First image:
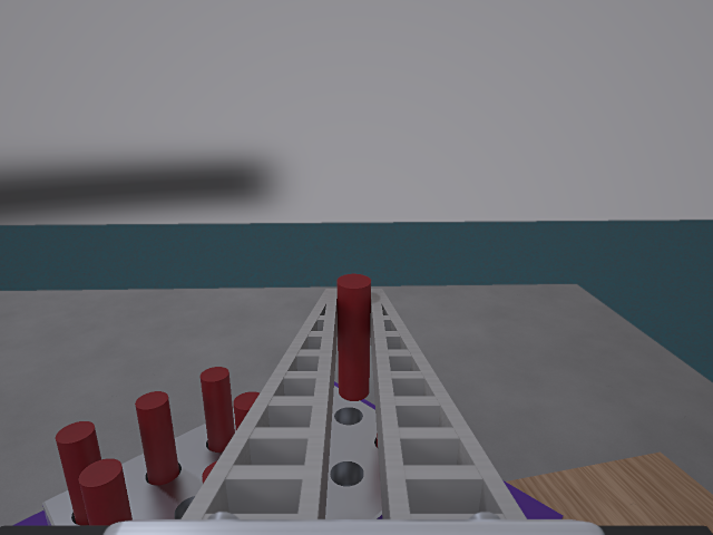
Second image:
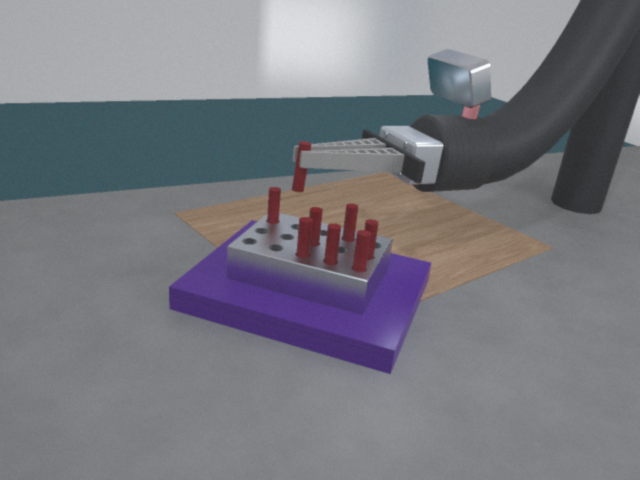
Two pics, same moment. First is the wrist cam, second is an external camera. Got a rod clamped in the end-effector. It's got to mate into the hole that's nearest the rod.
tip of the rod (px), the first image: (353, 391)
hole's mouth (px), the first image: (347, 473)
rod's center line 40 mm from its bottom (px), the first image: (354, 289)
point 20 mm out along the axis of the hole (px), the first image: (346, 428)
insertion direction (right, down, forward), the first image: [0.00, 0.95, 0.32]
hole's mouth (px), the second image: (297, 226)
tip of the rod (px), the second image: (297, 190)
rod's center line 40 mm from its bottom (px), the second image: (304, 146)
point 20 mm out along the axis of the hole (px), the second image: (299, 206)
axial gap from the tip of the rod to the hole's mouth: 34.9 mm
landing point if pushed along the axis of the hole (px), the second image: (294, 225)
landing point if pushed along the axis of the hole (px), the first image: (353, 470)

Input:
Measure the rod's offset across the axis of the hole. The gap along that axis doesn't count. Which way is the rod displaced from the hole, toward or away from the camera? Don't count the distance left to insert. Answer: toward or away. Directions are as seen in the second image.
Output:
away

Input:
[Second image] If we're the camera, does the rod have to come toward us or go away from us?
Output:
toward us

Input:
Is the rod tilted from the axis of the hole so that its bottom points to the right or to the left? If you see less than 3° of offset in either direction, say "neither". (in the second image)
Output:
left

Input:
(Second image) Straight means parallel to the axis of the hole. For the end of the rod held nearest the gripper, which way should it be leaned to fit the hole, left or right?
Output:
left

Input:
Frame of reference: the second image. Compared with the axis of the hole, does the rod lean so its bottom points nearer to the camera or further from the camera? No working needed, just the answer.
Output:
nearer
